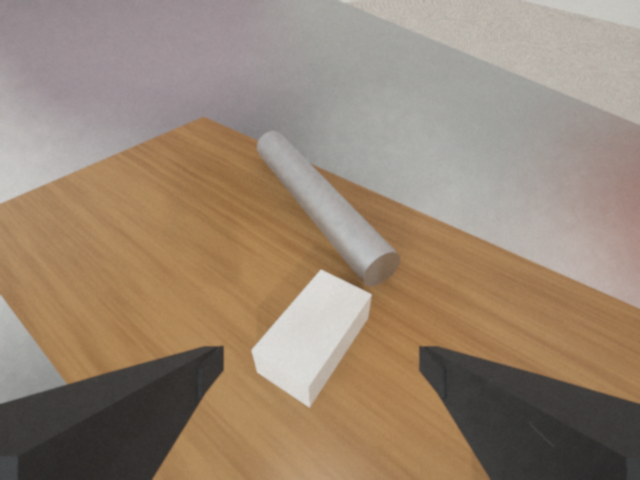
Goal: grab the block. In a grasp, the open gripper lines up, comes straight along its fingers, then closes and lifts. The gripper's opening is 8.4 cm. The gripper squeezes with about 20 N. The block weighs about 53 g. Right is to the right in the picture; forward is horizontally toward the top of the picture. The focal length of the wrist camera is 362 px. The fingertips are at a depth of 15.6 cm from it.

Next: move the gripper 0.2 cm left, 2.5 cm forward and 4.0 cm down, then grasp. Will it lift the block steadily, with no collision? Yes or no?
Yes

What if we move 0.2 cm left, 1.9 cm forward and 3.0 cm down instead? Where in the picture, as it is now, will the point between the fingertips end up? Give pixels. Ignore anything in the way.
(316, 352)

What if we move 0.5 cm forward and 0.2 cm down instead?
(321, 349)

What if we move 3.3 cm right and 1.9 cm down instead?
(391, 377)

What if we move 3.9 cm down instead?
(321, 396)

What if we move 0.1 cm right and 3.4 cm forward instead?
(323, 294)

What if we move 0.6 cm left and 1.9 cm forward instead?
(307, 320)
